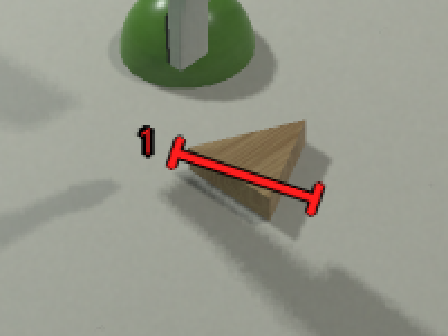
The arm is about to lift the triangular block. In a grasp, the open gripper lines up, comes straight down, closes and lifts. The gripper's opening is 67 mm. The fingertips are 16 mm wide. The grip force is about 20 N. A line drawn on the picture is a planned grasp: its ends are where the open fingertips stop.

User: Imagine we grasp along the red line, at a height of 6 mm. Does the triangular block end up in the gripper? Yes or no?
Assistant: Yes
